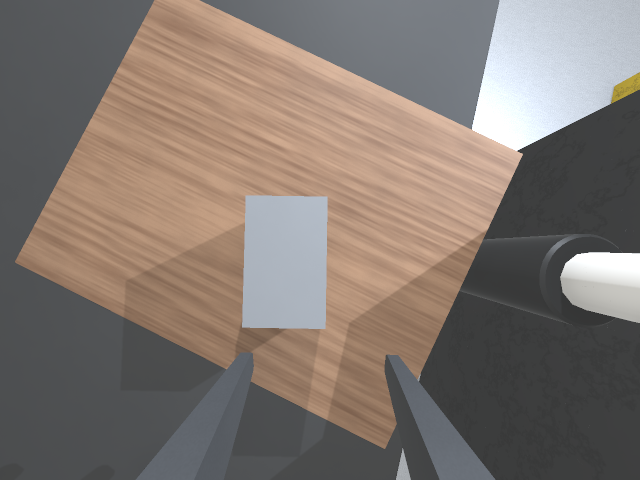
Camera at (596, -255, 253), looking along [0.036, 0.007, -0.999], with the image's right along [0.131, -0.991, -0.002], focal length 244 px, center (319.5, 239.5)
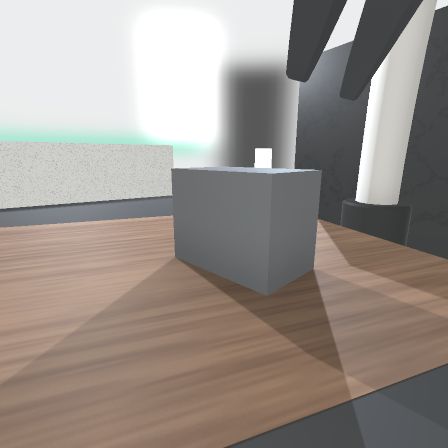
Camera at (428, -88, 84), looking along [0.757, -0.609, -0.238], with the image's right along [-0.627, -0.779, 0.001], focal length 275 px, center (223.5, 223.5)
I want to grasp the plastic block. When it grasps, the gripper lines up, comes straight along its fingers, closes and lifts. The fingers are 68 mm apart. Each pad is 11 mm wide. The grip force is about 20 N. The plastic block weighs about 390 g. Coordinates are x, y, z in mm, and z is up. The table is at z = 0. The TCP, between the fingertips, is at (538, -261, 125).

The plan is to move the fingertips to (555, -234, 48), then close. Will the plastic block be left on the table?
No

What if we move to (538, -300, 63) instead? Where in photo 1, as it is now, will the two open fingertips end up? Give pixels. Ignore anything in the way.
(325, 329) and (413, 330)

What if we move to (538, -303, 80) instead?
(329, 338) and (427, 339)
